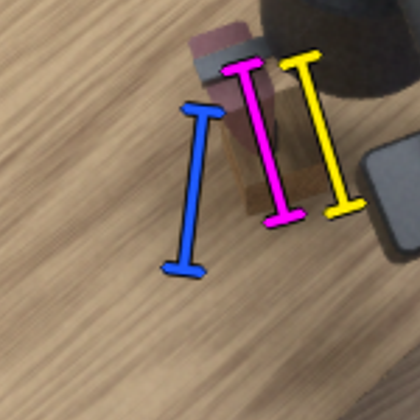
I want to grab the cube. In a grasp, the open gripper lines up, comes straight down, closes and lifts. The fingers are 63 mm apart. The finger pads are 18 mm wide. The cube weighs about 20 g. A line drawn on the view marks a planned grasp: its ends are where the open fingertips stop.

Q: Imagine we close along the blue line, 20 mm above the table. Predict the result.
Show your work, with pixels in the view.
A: Open fingertips: [183, 269] and [203, 110]
Way in: clear.
The fingers overlap it by 12 mm from their tips.
They only catch its edge, so the first finger pushes it aside.
Answer: A finger catches its edge, and pushes it aside.
